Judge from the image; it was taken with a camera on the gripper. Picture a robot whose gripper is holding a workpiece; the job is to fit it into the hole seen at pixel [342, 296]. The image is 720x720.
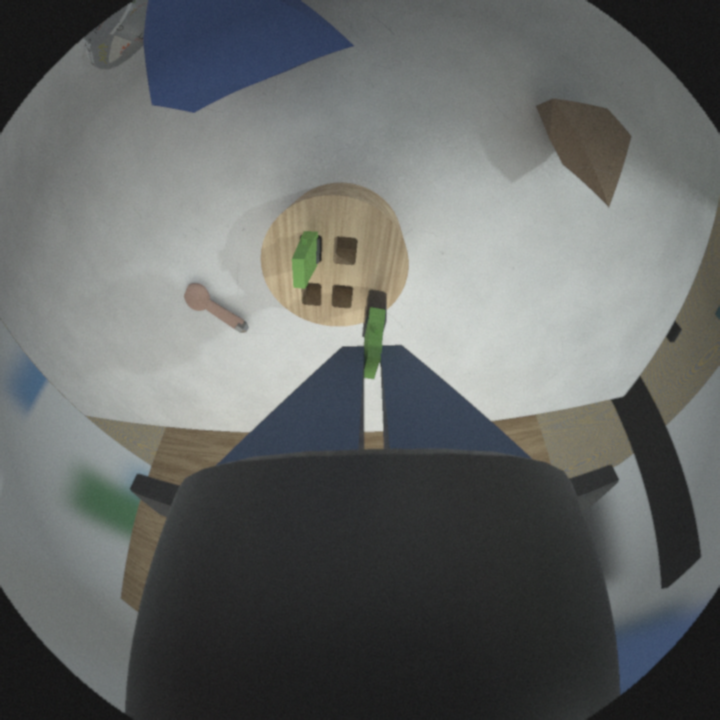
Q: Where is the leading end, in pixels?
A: (375, 297)
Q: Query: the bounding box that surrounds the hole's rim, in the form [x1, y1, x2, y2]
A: [331, 284, 353, 308]
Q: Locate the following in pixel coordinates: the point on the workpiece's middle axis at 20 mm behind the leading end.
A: (374, 326)
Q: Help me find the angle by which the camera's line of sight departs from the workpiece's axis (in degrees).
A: 37
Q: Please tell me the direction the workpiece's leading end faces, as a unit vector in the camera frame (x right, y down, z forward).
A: [0.08, -0.77, 0.63]
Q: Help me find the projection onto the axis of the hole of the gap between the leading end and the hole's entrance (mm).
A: 4.1
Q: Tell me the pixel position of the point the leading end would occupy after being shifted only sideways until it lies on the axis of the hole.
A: (341, 301)
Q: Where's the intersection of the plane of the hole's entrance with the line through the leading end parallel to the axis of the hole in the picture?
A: (375, 292)
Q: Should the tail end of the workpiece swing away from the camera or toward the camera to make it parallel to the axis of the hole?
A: Toward
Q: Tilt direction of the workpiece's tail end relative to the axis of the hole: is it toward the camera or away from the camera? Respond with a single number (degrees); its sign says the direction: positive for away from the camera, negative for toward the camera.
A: 4
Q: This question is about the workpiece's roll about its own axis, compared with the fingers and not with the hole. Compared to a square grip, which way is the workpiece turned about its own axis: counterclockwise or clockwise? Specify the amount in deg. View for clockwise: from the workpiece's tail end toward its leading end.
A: 11° clockwise
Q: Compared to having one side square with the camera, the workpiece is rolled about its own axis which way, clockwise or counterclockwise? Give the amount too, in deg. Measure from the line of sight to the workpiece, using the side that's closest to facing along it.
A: 8° clockwise
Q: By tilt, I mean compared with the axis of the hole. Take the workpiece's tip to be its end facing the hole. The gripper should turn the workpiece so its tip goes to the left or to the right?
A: So the tip goes to the left.
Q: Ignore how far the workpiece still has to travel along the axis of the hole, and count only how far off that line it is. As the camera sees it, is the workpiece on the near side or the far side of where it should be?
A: the near side
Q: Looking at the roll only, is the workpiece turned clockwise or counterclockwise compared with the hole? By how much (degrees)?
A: 3° clockwise
